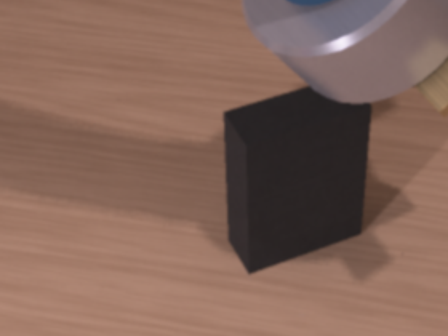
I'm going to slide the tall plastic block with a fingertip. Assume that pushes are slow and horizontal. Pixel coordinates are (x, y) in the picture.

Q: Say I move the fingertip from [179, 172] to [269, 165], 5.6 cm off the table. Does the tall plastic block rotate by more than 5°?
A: No
